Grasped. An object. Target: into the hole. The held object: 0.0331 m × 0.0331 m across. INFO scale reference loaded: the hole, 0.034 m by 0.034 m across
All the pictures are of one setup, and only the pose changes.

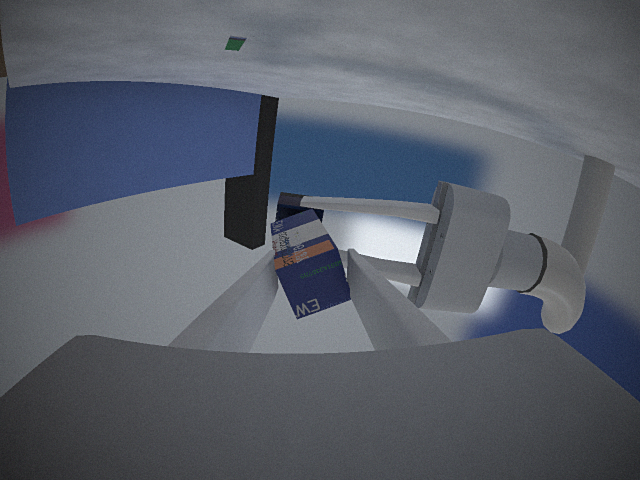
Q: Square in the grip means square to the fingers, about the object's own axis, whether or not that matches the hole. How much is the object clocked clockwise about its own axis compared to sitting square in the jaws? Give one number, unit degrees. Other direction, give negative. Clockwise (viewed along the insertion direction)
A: -16

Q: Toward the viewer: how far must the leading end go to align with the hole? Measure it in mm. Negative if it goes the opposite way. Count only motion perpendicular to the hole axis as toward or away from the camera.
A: -2.6

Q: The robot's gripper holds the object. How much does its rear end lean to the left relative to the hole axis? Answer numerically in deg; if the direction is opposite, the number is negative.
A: -7
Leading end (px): (298, 235)
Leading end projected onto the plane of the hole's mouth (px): (298, 226)
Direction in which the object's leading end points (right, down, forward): [-0.19, -0.36, 0.91]

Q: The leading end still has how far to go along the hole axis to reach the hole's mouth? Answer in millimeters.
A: Can't tell exactly from this far: probably 3 to 28 mm. A closer look would help.

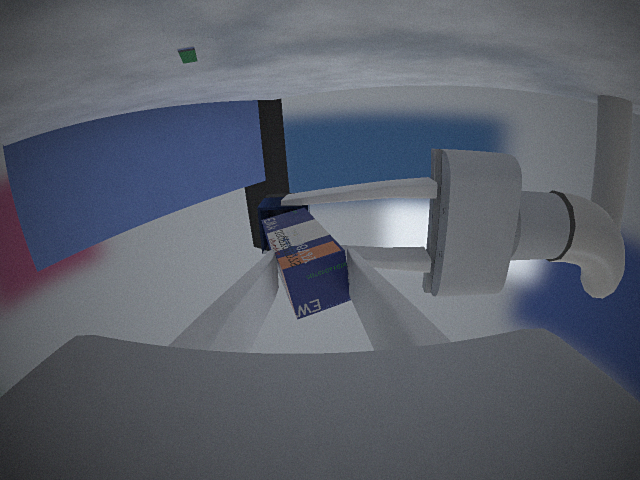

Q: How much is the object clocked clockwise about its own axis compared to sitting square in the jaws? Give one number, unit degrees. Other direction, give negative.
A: -10

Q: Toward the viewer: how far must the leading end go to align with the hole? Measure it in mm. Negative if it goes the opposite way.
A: -1.2

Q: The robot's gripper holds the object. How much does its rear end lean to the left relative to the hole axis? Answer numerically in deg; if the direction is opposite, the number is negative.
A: -18
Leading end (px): (288, 233)
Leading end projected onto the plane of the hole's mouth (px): (288, 230)
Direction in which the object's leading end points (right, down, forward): [-0.32, -0.39, 0.86]
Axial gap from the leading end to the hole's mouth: 7.5 mm

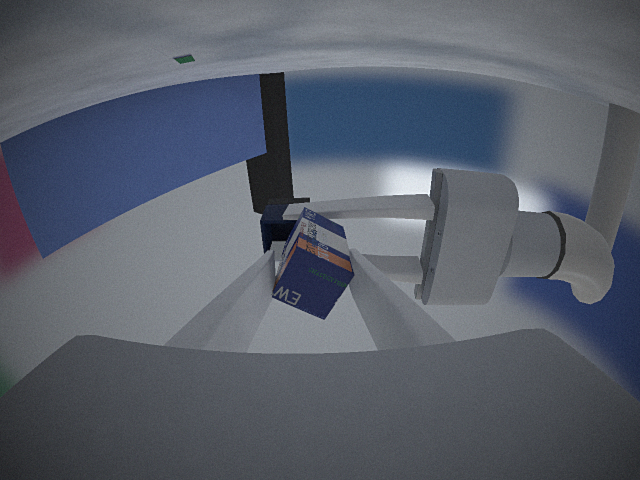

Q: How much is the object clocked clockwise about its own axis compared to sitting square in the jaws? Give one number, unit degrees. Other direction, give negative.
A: 29

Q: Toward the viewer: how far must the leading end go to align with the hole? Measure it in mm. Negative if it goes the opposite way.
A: -14.8

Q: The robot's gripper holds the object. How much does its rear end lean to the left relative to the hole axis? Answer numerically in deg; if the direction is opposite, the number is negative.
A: 1
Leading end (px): (313, 235)
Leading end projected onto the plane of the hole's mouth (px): (313, 228)
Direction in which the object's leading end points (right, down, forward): [0.00, -0.37, 0.93]
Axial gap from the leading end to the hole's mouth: 10.8 mm

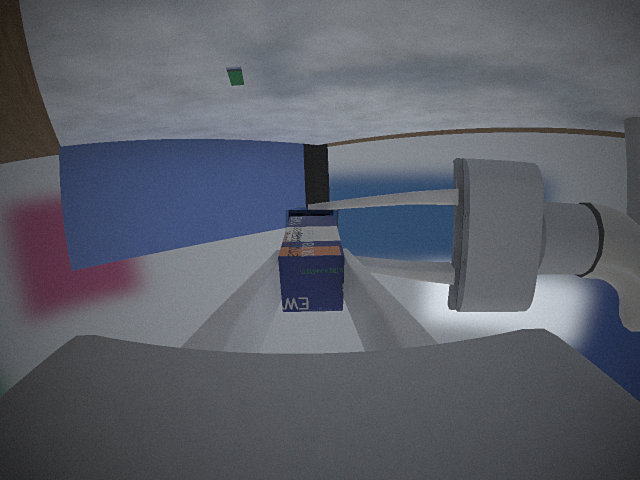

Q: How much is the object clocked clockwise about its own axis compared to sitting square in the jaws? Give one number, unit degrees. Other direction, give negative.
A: 0

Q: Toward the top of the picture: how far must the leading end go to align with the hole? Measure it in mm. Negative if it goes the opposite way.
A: 0.4

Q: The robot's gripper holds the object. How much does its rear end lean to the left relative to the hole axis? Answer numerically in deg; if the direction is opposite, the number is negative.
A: -9
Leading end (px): (312, 236)
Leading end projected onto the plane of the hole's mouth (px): (314, 235)
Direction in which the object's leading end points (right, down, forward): [-0.02, -0.35, 0.94]

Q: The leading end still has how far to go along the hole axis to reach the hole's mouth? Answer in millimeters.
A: Can't tell exactly when looking along the axis: probably 0 to 15 mm. A side view would settle it.

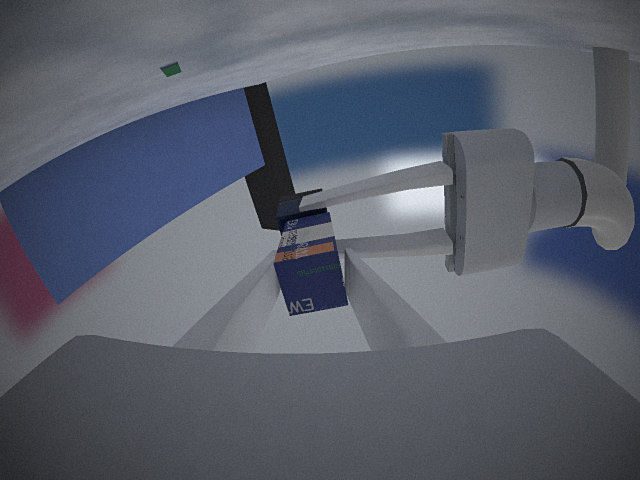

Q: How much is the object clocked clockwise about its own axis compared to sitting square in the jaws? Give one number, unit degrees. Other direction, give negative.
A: -11

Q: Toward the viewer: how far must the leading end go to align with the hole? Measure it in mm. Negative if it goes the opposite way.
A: -0.5

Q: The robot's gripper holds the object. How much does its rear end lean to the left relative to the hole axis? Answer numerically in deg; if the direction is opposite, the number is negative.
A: 2
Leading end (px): (312, 236)
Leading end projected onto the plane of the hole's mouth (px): (312, 234)
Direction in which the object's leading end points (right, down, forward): [-0.02, -0.35, 0.94]
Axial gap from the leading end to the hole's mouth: 4.7 mm

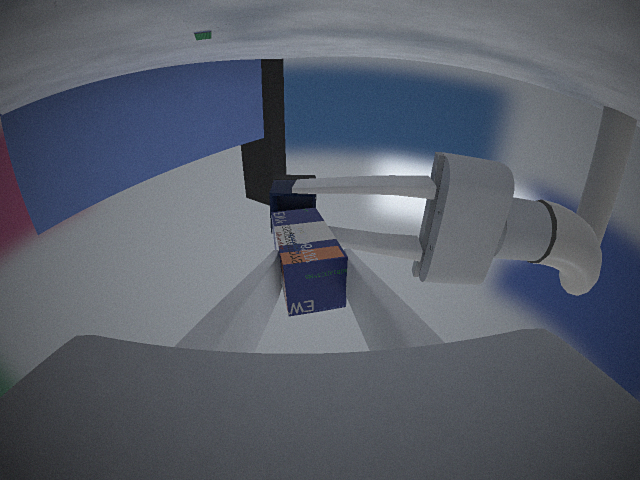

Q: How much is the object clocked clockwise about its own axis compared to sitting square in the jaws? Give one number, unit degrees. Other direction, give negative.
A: 0

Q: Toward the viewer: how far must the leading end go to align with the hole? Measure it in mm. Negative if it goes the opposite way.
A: -2.0

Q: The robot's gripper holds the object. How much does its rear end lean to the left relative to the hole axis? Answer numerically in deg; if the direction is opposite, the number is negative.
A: -11
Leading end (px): (294, 230)
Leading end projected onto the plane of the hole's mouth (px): (296, 213)
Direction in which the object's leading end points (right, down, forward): [-0.23, -0.43, 0.87]
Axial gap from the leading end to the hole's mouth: 30.0 mm
